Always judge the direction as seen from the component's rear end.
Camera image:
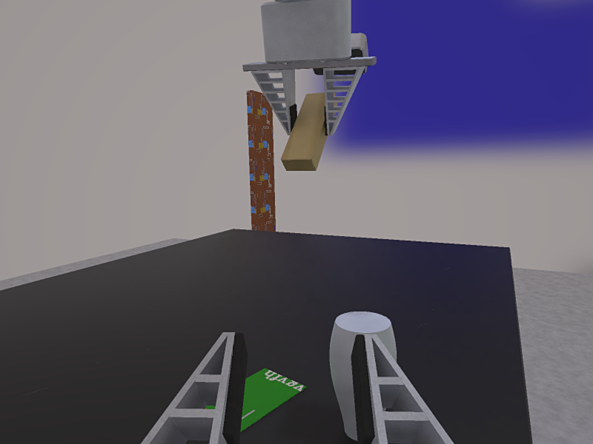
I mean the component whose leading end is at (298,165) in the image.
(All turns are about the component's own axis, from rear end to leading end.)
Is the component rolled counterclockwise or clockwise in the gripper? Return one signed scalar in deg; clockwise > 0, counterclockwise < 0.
6
